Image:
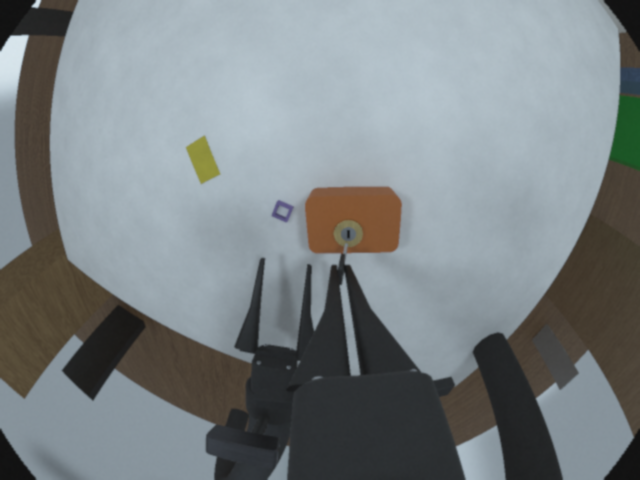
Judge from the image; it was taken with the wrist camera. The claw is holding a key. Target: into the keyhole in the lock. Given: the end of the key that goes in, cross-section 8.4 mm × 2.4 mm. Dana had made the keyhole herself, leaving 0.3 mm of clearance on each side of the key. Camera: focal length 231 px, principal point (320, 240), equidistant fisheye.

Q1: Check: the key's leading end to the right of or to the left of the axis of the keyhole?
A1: Left
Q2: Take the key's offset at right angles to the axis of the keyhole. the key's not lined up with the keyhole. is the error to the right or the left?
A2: to the left
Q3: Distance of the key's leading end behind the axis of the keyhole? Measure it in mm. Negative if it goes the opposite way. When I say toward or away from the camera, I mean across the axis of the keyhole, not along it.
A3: 10.7
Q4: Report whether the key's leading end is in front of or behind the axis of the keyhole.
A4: Behind
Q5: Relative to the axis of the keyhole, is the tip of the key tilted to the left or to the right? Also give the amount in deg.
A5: 6° right
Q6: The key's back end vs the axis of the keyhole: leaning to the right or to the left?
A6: Left
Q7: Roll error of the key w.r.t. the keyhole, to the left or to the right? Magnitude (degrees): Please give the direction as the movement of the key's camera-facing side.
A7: Hard to tell from this view: somewhere between 14° left and 15° right. A closer look or another angle would help.
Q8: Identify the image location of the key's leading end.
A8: (346, 245)
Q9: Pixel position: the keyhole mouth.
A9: (348, 234)
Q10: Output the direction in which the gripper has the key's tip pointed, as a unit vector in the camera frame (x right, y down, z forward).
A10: [0.20, -0.48, 0.86]
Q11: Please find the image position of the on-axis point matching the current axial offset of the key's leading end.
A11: (348, 235)
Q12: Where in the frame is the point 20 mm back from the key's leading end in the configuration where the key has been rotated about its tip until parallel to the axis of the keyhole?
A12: (346, 256)
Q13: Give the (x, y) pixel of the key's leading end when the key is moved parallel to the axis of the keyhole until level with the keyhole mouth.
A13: (346, 244)
